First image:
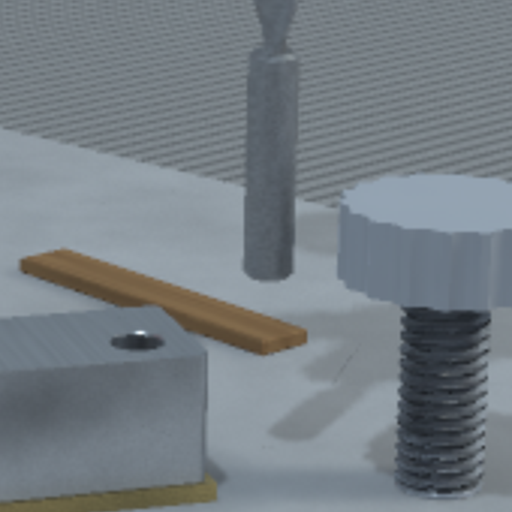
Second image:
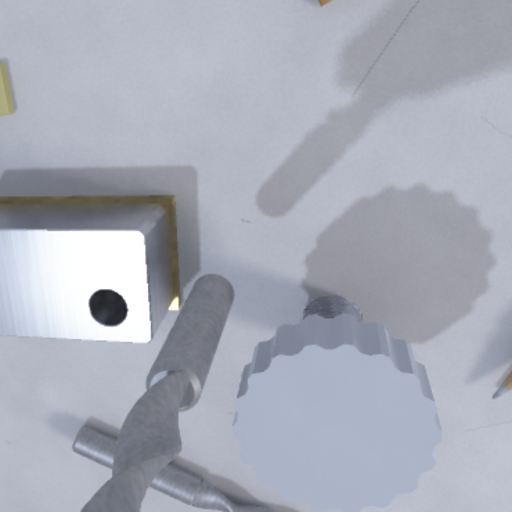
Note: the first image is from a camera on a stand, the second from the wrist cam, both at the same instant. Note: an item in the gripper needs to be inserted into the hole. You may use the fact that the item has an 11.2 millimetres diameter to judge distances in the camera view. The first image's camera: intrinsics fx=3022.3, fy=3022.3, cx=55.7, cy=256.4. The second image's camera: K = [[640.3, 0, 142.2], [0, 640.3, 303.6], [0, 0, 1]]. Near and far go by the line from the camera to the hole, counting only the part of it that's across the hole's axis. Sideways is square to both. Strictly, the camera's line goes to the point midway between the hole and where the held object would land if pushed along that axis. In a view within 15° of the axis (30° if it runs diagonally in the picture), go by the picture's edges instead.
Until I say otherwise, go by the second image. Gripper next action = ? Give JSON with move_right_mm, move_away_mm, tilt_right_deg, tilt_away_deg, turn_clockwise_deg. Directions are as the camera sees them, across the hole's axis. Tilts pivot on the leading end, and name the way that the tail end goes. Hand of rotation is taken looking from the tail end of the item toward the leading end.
{"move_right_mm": -23.1, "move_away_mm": 26.3, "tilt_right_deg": 0, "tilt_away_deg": 0, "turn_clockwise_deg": 0}
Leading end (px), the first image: (268, 275)
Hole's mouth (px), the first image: (136, 341)
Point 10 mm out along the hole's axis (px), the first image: (137, 297)
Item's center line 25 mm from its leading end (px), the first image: (271, 166)
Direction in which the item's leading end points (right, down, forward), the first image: [-0.01, 0.96, 0.29]
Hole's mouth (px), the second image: (107, 308)
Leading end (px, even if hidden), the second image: (213, 292)
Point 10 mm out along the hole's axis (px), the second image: (97, 322)
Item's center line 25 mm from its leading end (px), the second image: (196, 332)
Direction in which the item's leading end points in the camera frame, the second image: [0.26, -0.39, 0.88]
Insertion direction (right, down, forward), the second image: [0.26, -0.39, 0.88]
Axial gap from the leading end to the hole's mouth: 0.0093 m
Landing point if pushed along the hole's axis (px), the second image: (219, 279)
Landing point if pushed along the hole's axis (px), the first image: (266, 315)

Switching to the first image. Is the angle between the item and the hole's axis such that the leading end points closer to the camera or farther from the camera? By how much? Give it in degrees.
0°

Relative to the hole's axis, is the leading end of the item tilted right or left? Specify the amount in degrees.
0°
